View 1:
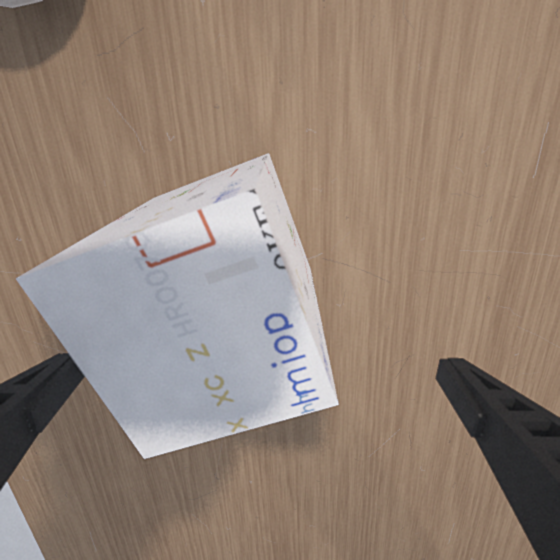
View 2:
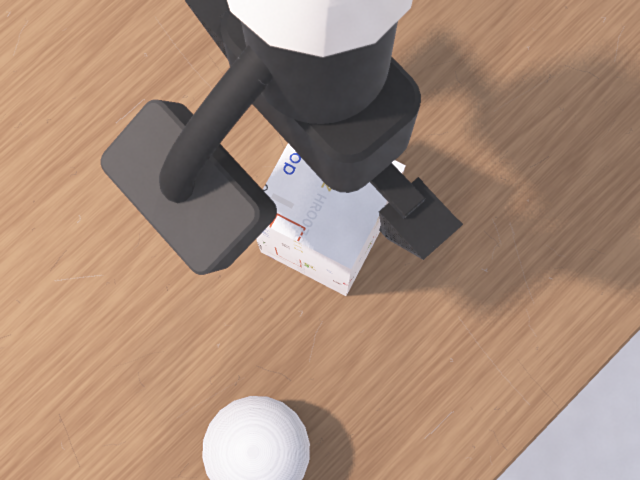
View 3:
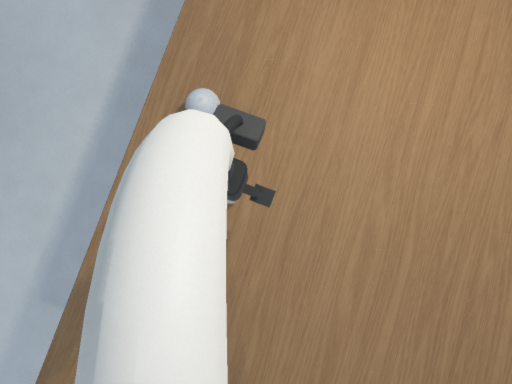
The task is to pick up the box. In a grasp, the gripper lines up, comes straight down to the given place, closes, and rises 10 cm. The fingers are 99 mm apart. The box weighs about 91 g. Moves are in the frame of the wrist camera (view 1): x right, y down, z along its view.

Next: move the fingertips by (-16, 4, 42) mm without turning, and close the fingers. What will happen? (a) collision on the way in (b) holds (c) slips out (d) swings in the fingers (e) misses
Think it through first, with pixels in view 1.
Open fingertips: (100, 349) and (349, 352)
Their height above the table: 56 mm
Way in: clear.
The fingers overlap it by 44 mm from their tips.
They meet a corner or a slope.
That's too steep for friction to hold.
Answer: c

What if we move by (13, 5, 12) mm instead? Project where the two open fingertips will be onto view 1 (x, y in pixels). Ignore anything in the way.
(146, 369) and (459, 373)

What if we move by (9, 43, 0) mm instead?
(117, 517) and (468, 520)
